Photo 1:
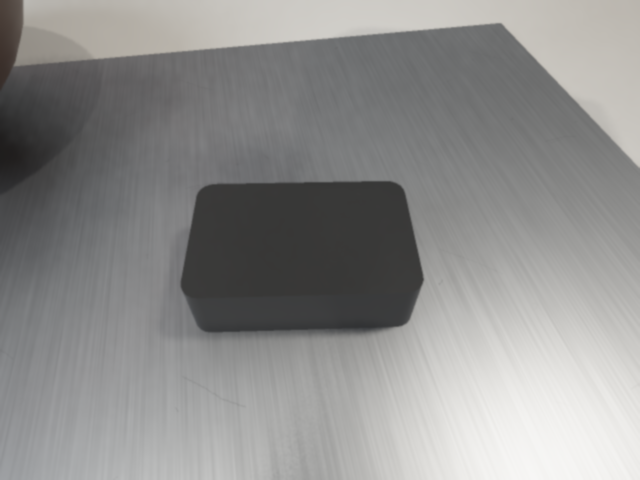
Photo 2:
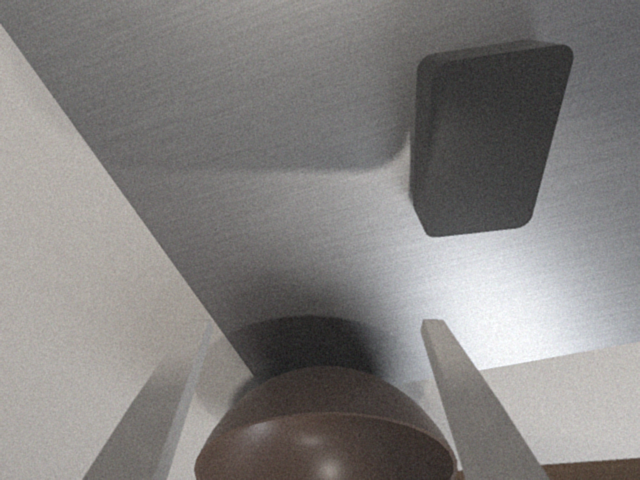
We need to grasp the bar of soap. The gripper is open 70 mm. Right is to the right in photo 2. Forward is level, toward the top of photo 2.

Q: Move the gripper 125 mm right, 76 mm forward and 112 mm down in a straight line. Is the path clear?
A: No
